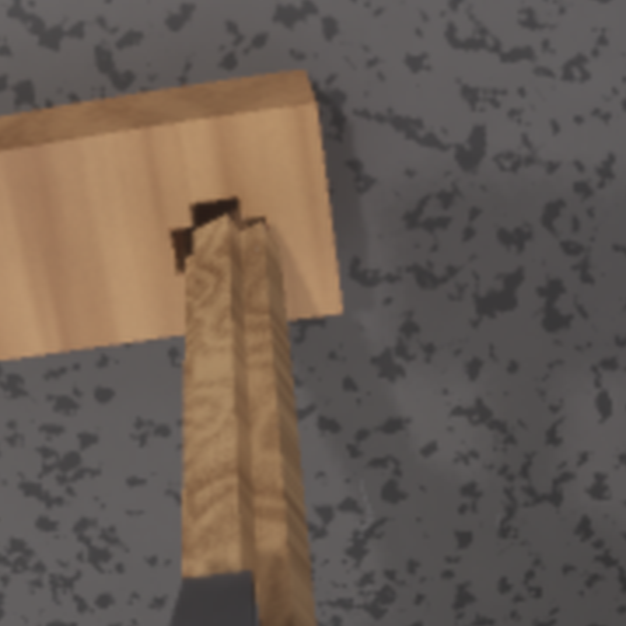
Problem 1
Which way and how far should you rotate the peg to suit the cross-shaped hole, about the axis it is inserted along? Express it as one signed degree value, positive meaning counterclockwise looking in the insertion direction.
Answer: -21°
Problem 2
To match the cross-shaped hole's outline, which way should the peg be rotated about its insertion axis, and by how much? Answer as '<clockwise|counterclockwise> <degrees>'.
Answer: clockwise 21
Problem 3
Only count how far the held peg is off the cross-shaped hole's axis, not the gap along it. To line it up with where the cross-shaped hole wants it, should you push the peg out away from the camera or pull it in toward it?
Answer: Push out
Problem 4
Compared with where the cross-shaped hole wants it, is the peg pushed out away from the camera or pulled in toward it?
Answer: Pulled in
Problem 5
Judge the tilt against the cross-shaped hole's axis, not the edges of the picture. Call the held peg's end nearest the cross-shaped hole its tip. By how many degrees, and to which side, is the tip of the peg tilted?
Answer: 2° to the left
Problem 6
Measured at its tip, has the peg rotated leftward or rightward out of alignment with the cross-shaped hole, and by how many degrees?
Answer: Leftward, 2°
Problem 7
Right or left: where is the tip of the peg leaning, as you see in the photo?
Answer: left
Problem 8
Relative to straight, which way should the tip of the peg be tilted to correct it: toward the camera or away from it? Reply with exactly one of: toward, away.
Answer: away
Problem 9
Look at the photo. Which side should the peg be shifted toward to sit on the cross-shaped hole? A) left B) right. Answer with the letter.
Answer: A
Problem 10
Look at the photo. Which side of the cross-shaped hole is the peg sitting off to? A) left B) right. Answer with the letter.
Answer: B
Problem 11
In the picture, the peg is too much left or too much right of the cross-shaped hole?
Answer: Too much right
